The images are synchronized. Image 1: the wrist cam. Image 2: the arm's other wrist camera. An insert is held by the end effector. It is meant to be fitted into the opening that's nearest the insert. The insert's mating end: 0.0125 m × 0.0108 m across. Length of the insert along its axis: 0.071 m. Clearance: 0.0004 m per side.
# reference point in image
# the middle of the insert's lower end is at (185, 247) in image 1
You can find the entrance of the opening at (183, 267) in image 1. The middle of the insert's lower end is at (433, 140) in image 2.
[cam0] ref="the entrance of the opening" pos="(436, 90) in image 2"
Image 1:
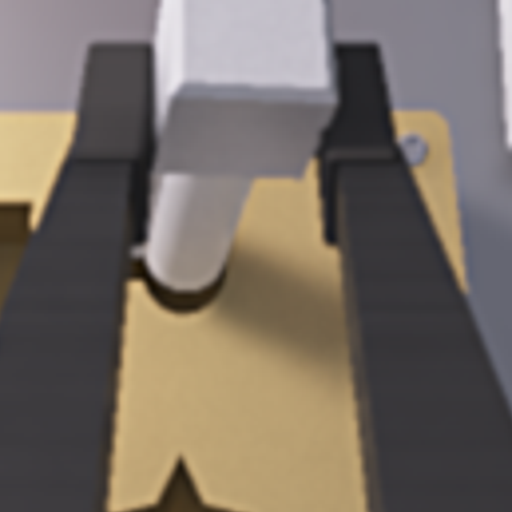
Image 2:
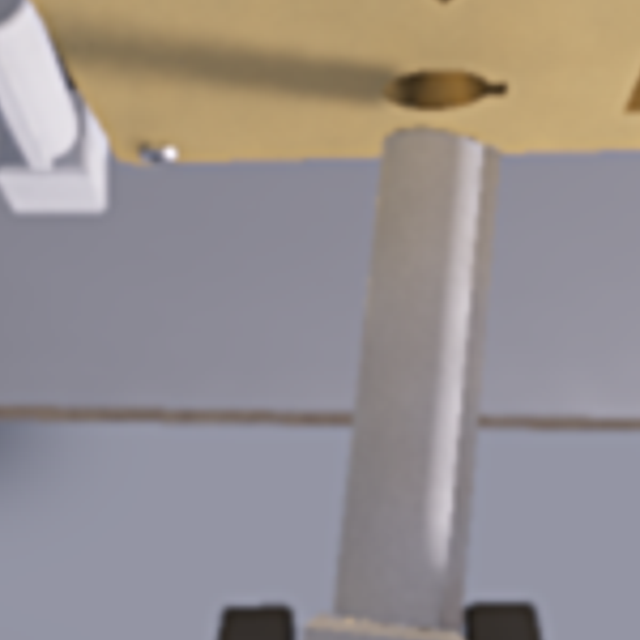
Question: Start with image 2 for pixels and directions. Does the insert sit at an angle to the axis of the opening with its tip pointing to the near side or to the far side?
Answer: near side
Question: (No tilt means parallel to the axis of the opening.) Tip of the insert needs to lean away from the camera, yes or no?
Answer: Yes
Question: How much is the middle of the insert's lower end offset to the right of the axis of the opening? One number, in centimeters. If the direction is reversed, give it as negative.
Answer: -0.05
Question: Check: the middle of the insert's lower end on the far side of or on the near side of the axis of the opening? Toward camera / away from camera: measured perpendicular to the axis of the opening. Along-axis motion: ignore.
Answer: far side
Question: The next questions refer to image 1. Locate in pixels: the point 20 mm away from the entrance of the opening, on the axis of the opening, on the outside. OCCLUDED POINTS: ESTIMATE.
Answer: (176, 229)
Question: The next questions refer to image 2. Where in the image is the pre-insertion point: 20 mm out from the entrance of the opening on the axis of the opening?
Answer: (444, 272)
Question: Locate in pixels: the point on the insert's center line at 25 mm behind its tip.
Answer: (410, 375)
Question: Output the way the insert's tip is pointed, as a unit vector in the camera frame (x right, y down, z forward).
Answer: [0.11, -0.95, 0.28]
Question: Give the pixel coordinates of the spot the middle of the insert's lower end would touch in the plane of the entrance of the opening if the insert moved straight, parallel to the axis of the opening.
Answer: (431, 95)
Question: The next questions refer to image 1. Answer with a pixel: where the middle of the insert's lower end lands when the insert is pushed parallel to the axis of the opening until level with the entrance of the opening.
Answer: (187, 257)
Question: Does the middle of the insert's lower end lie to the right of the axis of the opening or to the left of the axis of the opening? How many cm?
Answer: 0.05 cm right
